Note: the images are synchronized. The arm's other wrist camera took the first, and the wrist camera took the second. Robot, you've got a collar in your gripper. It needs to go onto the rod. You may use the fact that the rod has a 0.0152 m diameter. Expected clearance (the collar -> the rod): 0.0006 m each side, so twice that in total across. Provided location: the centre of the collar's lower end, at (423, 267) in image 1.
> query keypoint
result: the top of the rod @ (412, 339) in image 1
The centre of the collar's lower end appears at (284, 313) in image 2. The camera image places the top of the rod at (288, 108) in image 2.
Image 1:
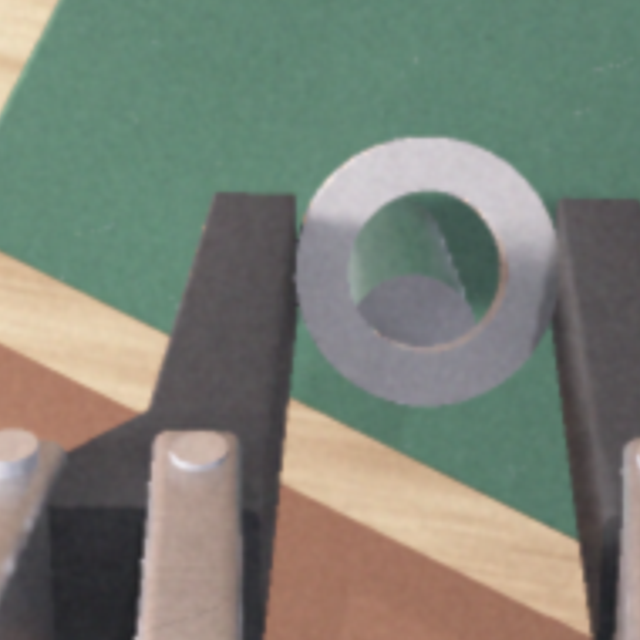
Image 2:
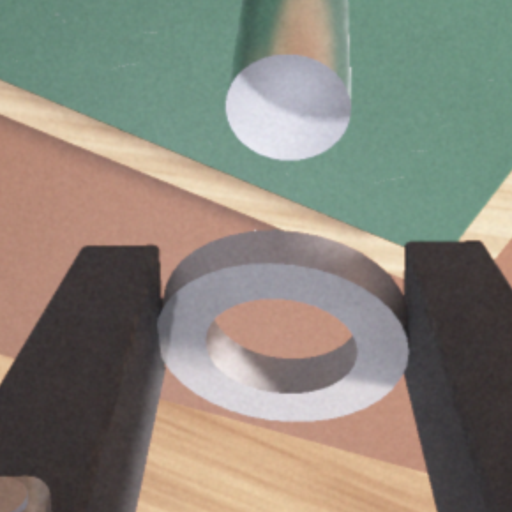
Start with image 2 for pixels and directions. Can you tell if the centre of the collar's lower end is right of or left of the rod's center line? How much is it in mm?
1.0 mm right

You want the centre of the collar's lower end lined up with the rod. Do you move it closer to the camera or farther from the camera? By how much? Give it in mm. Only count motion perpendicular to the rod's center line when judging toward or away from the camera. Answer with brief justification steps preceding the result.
Image 2: leading end at (284, 313), rod at (288, 108)
Image 1: leading end at (423, 267), rod at (412, 339)
Let g be the gap along the axis, d the offset away from image 2's camera, and s the offset to the right in image 2
s ≈ 1.0 mm
In image 2 it looks 22.6 mm out along the axis: 0.53 g + 0.85 d - 0.01 s = 22.6
In image 1 it looks -6.9 mm out along the axis: 0.24 g - 0.93 d - 0.29 s = -6.9
Solving: g = 22.1 mm, d = 12.8 mm
So: 12.8 mm closer

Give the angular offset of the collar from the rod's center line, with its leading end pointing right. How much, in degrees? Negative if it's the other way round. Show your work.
Leading end at (284, 313)
10 mm back along its center line: (276, 388)
If it were straight, that would be at (281, 380)
The difference has a component of 4.1 px left
At about 9.67 px/mm, that's 4.1 / 9.67 = 0.4 mm
Its rear end leans asin(0.4 / 10) = 2° that way, so its leading end points right
So: 2

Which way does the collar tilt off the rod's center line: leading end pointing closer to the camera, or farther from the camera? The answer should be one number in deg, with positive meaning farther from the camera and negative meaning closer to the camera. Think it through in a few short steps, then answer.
If it were straight, the collar would be seen about 43° from end-on
It's seen about 51° from end-on
Its rear end leans 51 - 43 = 8° farther from the camera, so its leading end points closer to the camera
So: -8
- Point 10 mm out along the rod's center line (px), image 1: (417, 360)
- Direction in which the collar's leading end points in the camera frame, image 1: [-0.10, 0.08, 0.99]
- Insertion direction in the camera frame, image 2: [0.05, -0.56, 0.82]
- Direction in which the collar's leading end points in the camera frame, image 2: [0.10, -0.66, 0.74]
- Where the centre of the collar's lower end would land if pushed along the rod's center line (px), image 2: (291, 193)
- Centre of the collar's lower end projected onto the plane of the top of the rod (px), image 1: (411, 229)

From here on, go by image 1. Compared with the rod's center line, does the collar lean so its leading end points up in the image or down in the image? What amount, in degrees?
7° down

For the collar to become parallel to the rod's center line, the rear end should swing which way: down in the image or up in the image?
Down

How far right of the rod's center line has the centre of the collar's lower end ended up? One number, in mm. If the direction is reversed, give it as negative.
-0.1
